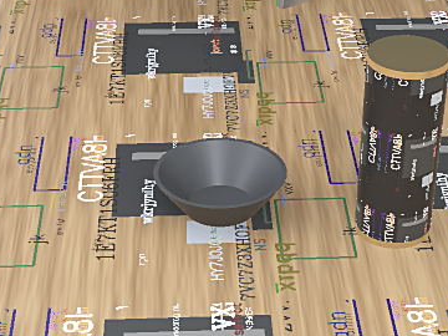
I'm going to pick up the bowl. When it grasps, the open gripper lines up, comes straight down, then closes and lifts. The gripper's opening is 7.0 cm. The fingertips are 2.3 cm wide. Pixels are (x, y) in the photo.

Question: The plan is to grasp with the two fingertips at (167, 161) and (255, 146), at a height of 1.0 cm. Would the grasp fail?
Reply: Yes.
